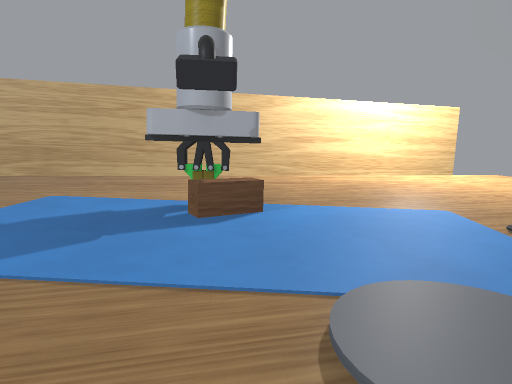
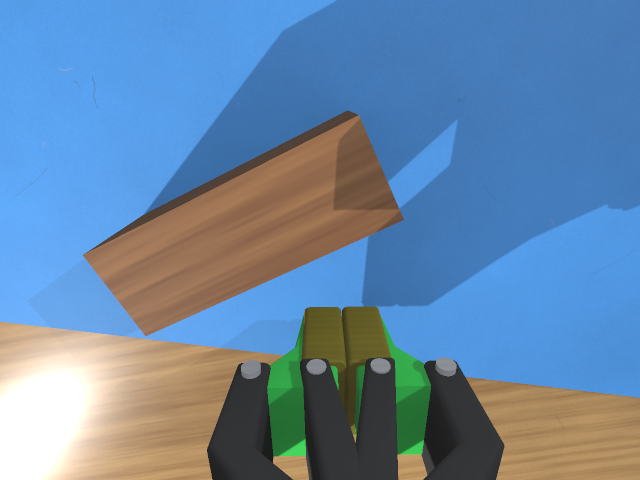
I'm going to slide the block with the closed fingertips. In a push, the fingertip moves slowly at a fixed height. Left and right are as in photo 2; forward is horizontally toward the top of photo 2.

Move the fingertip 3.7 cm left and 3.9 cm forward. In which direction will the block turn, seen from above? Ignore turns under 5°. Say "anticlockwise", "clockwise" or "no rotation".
clockwise

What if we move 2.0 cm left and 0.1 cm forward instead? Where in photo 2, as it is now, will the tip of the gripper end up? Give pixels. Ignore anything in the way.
(277, 336)
